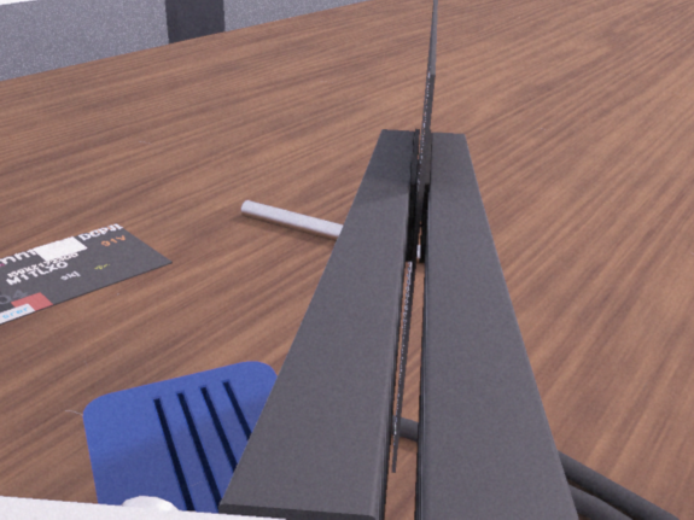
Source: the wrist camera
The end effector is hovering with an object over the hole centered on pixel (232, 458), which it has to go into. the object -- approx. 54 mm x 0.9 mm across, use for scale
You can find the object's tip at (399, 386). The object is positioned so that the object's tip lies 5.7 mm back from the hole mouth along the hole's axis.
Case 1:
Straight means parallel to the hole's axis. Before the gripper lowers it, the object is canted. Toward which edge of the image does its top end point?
Right

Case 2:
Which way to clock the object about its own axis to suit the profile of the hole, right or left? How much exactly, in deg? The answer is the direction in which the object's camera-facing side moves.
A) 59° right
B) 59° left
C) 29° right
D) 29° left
C

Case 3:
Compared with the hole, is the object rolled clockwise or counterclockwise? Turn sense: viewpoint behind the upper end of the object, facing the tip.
Clockwise

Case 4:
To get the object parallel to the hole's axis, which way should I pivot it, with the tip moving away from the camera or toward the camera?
Toward

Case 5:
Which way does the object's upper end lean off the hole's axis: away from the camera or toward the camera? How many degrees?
4° toward

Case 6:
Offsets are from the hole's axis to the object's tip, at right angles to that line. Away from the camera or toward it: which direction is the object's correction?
Toward the camera.

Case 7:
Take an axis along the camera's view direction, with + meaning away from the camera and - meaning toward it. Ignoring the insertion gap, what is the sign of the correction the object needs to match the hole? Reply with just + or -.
-

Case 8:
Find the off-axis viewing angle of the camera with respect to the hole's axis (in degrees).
48

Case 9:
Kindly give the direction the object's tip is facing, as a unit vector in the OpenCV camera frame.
[-0.06, 0.87, 0.50]

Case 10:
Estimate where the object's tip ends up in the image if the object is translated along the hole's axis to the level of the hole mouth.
(398, 405)

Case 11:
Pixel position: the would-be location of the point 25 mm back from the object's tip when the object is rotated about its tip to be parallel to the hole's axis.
(404, 297)
